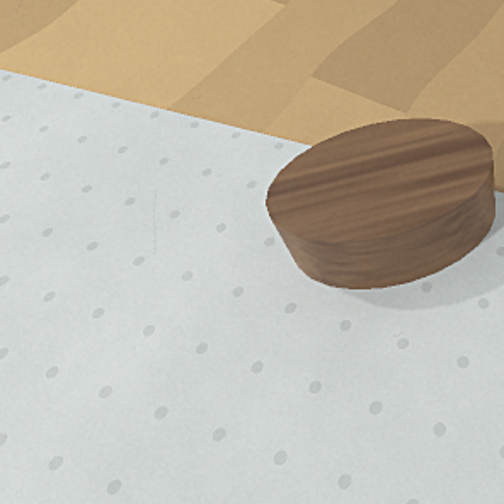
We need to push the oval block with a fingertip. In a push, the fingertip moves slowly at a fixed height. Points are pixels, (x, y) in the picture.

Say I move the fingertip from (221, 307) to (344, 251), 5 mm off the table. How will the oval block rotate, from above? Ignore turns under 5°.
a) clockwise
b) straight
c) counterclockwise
b
